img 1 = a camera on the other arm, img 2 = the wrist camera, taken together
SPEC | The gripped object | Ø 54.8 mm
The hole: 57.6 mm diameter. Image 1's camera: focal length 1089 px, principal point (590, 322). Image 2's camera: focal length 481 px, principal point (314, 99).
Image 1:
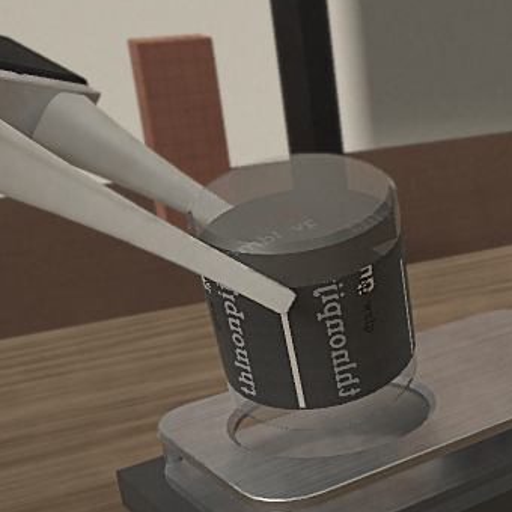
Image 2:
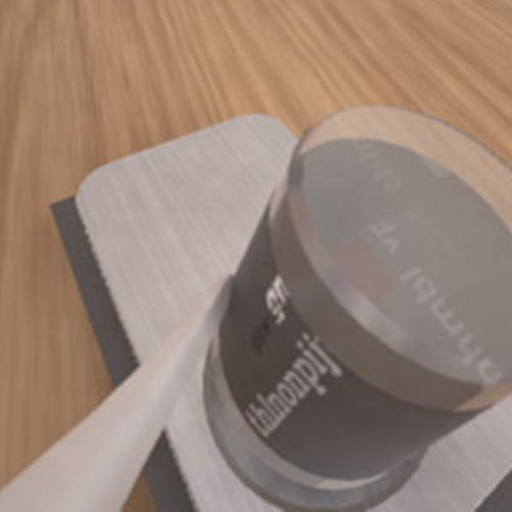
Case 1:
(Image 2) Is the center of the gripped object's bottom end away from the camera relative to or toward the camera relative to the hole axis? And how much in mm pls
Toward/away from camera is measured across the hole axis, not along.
1.4 mm toward
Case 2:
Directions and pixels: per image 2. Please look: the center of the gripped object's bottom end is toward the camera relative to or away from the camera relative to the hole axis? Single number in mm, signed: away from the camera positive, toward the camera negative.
-1.4
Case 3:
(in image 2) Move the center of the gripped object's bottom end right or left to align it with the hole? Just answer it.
right
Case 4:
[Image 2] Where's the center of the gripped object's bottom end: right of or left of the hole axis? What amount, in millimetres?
1.1 mm left
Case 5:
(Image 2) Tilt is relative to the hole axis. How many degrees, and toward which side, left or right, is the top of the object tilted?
15 degrees, right
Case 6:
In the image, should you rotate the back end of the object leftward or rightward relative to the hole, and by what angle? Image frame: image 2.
Leftward, 15°
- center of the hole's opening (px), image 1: (333, 411)
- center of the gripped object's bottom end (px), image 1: (325, 375)
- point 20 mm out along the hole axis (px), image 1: (325, 349)
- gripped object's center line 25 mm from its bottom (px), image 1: (312, 305)
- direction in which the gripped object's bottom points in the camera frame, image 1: [0.01, 0.82, 0.57]
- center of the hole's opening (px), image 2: (321, 367)
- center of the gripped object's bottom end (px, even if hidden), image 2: (320, 351)
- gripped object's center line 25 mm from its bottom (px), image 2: (360, 303)
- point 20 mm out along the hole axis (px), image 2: (329, 330)
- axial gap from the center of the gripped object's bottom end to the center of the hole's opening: 11.2 mm
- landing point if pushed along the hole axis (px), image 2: (316, 371)
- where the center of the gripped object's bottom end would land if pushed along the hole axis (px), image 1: (329, 409)
